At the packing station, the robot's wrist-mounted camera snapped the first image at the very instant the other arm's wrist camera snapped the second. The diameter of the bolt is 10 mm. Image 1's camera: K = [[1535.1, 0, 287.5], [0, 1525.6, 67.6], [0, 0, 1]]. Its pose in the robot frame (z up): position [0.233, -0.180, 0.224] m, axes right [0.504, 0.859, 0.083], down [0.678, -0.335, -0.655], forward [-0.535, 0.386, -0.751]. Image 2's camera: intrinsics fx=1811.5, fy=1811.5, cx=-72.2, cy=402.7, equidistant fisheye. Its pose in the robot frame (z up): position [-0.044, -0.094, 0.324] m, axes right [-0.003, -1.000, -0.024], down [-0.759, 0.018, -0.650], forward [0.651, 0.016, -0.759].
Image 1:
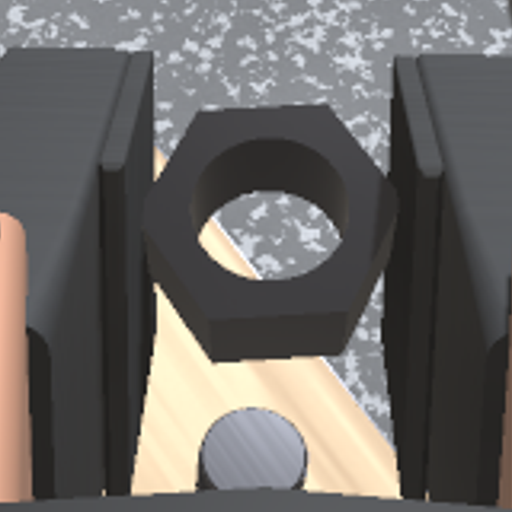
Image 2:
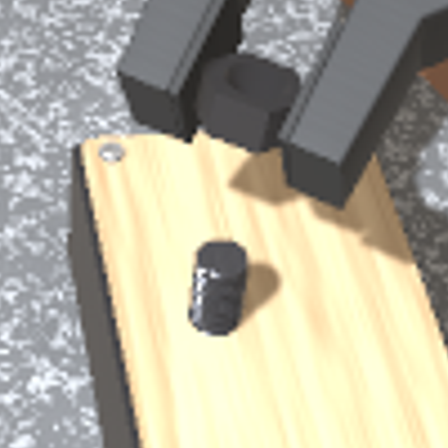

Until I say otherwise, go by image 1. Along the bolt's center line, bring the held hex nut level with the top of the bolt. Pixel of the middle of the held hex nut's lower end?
(243, 454)
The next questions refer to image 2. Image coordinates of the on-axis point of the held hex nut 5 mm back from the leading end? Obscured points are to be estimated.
(252, 98)
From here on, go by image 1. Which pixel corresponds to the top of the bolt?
(253, 454)
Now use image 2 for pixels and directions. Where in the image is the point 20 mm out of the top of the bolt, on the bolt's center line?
(233, 172)
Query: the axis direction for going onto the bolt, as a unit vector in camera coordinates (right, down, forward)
[0.02, 0.65, 0.76]
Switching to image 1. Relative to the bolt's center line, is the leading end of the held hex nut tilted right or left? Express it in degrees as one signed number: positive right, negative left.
3
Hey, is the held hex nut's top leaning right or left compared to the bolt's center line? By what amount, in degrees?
left, 3°
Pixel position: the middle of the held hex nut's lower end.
(269, 257)
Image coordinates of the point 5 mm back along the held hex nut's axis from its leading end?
(269, 228)
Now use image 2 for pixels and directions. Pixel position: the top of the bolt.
(222, 256)
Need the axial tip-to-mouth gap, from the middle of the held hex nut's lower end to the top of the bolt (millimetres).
31 mm
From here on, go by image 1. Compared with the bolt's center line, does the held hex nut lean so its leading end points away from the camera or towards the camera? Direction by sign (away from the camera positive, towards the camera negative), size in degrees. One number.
10
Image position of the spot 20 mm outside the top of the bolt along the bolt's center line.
(270, 337)
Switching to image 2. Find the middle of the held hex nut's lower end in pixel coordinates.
(245, 123)
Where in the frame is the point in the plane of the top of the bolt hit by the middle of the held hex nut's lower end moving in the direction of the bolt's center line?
(227, 258)
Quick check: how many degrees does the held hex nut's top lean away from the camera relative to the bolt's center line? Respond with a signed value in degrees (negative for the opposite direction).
8
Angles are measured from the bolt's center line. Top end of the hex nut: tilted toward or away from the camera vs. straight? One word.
away
